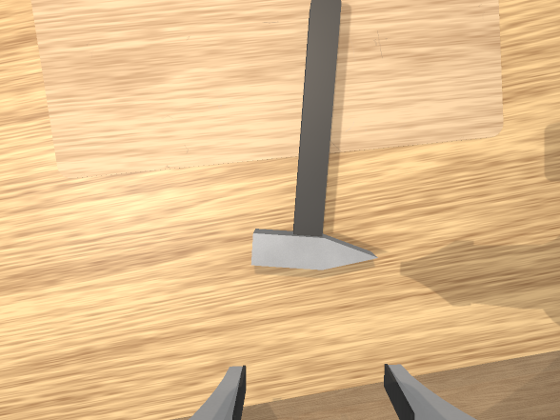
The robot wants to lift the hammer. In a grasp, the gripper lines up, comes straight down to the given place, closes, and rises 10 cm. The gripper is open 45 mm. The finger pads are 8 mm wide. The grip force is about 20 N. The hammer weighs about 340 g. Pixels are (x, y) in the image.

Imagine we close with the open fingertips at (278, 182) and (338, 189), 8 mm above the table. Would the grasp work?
Yes.
